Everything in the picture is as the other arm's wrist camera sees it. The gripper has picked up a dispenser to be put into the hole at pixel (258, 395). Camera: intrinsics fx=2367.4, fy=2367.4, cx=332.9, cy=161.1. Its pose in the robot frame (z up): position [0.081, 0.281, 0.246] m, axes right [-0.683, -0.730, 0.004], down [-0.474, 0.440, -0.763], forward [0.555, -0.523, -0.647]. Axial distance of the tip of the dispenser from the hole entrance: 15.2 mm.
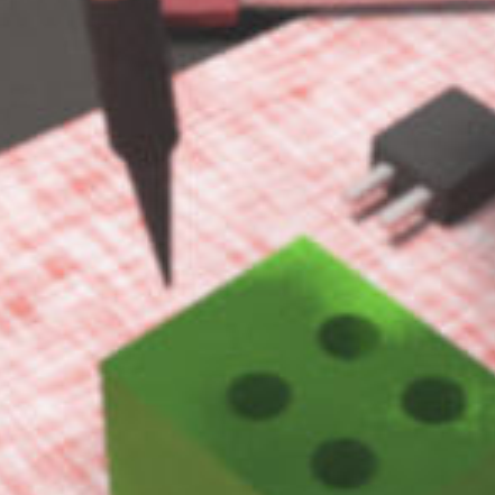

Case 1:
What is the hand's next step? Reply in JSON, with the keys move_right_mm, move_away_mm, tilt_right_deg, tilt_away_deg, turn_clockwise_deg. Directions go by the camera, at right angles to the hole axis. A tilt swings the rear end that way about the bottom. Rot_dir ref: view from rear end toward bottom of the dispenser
{"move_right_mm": 10.7, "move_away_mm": -4.9, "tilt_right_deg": 3, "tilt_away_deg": 10, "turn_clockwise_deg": 0}
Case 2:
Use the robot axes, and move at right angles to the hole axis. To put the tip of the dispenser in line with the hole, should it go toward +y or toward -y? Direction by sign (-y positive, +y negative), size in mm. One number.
5
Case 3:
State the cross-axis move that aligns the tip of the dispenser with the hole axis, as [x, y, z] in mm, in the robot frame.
[-10.5, -5.2, 0.0]
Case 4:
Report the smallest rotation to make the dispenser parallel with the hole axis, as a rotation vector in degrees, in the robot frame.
[9, 6, 0]
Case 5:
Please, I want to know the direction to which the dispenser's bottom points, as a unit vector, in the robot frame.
[0.10, -0.16, -0.98]
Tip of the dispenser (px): (168, 285)
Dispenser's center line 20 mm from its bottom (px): (152, 184)
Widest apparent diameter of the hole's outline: 68 px
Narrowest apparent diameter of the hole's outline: 49 px
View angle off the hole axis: 44°
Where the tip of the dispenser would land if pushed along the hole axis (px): (173, 371)
